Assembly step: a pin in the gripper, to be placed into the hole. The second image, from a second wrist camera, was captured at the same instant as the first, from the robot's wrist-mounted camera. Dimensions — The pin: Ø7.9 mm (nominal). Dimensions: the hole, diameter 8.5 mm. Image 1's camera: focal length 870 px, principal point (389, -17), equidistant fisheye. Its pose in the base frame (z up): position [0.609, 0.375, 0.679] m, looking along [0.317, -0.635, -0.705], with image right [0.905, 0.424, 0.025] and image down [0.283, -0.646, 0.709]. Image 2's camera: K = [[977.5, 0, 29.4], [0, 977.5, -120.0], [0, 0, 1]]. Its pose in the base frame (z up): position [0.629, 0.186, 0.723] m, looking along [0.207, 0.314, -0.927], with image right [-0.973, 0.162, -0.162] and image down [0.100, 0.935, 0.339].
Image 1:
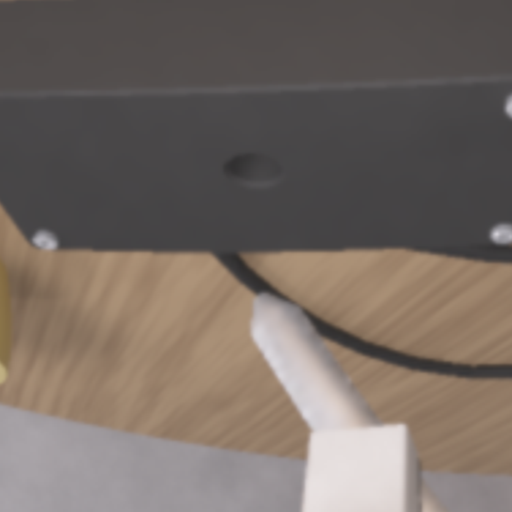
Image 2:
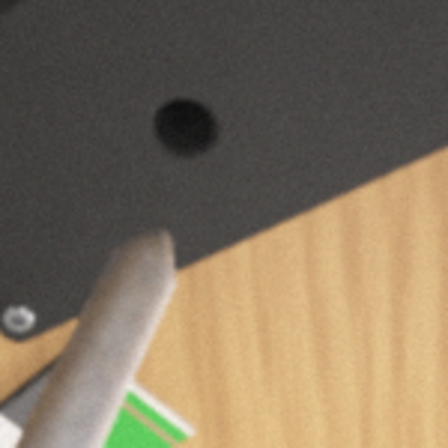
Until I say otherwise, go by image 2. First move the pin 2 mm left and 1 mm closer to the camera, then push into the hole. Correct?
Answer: Not yet. That move goes the wrong way. Swing the pin's rear end 21 degrees right and 25 degrees closer to the camera, pivoting on its leading end. Shift the pin 2 mm right and 1 mm closer to the camera. Then slide it straight in.
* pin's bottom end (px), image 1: (261, 299)
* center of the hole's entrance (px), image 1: (254, 171)
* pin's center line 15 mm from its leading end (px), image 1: (313, 378)
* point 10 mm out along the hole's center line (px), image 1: (250, 227)
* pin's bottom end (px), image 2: (160, 233)
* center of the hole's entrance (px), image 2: (183, 127)
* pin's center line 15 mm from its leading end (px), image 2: (104, 350)
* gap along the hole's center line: 21 mm
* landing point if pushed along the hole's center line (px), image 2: (166, 129)
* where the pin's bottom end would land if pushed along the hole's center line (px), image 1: (268, 174)
